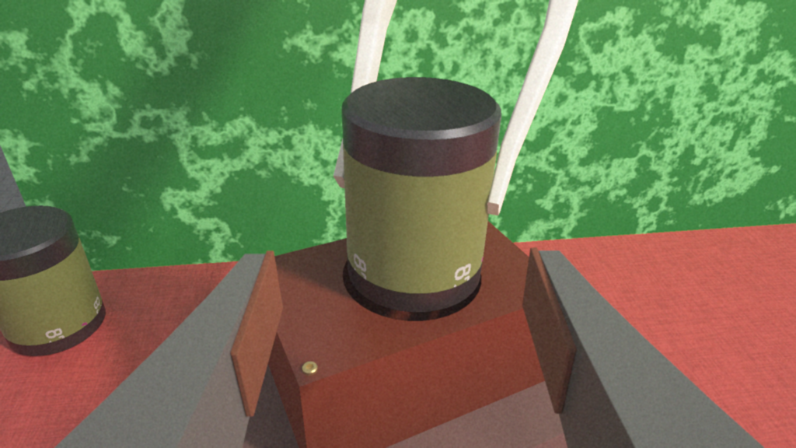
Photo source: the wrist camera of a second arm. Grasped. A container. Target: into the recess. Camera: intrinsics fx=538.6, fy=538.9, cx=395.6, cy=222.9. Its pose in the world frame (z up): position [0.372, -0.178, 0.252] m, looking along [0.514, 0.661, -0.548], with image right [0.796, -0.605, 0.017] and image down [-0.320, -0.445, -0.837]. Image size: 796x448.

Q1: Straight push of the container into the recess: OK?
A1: Yes. It's lined up and straight, so push it straight in.
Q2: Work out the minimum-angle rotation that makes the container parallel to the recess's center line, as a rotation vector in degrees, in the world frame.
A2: [0, 0, 0]
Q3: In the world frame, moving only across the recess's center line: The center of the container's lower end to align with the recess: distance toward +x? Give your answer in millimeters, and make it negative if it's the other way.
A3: -1
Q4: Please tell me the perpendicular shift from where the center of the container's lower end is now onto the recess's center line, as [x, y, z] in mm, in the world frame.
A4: [-0.5, 0.6, 0.0]
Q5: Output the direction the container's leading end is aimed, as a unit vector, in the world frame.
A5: [0.00, 0.00, -1.00]
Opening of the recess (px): (411, 272)
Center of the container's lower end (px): (414, 270)
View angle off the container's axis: 52 degrees
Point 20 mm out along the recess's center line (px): (413, 234)
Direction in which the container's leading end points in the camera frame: [-0.02, 0.84, 0.55]
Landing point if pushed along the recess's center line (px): (413, 273)
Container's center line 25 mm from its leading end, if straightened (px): (416, 221)
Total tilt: 0 degrees
